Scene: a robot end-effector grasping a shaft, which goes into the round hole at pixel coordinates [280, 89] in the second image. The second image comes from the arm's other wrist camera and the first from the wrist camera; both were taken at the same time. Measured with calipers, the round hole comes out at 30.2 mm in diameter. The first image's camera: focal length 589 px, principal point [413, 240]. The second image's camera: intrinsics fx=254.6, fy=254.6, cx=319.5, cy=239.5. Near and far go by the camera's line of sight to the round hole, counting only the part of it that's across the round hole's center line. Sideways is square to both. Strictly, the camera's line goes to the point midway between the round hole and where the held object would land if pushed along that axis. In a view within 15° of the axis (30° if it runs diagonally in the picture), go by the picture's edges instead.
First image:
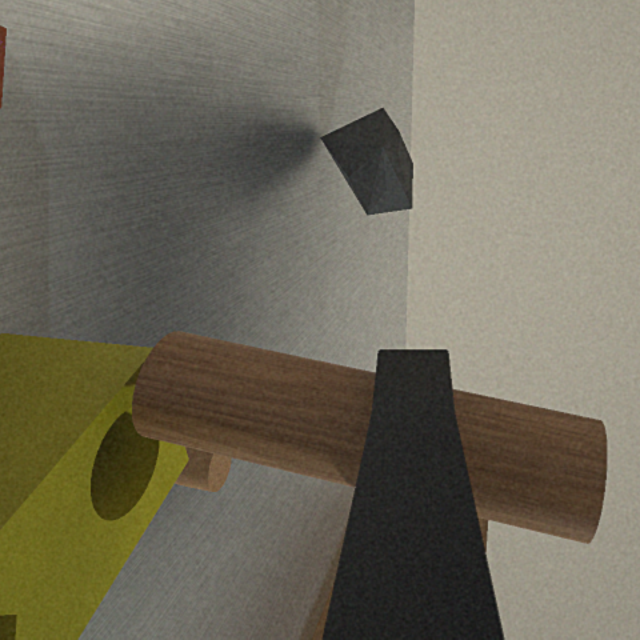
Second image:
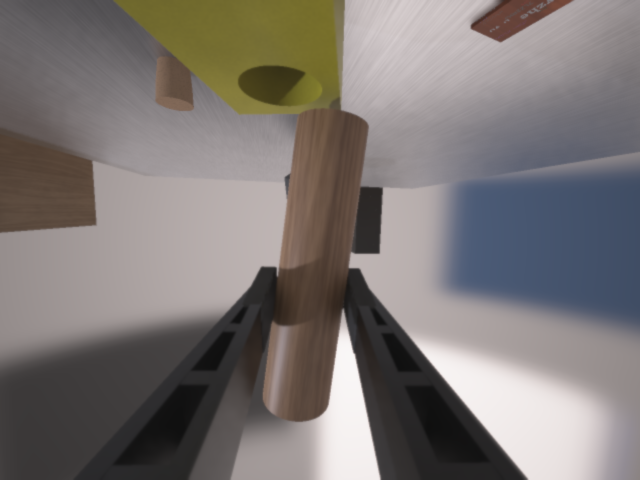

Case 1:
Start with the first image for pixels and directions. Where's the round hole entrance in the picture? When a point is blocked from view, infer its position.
[128, 461]
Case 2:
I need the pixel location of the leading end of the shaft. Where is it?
[165, 383]
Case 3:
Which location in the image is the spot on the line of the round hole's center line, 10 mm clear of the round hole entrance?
[160, 465]
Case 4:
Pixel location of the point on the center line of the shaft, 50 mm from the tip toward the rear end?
[335, 421]
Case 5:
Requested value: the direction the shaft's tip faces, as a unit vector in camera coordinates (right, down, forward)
[-0.97, -0.17, 0.14]
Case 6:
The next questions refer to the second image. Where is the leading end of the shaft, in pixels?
[332, 124]
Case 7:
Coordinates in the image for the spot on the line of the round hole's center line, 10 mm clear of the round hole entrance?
[280, 117]
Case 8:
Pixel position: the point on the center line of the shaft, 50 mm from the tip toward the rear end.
[316, 244]
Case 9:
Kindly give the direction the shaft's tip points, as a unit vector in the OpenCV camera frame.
[0.13, -0.99, -0.07]
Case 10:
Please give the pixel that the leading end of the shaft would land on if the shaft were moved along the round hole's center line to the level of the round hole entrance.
[333, 102]
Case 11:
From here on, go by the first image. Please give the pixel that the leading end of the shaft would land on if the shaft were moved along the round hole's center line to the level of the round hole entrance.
[137, 380]
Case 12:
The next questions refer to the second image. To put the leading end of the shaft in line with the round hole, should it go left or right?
Left
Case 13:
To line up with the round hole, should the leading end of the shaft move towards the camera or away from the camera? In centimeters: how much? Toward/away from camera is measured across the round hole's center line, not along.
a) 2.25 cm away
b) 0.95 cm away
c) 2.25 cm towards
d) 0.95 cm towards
d
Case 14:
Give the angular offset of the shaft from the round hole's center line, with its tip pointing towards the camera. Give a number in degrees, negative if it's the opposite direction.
-2
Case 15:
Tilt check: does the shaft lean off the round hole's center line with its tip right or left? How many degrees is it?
Right, 6°
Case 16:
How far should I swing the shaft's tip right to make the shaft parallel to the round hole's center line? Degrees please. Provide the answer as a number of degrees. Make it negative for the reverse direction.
-6
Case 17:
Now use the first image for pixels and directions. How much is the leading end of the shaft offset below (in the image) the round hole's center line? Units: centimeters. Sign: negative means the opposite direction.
-2.17
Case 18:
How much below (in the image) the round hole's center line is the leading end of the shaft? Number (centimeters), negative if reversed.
-2.17
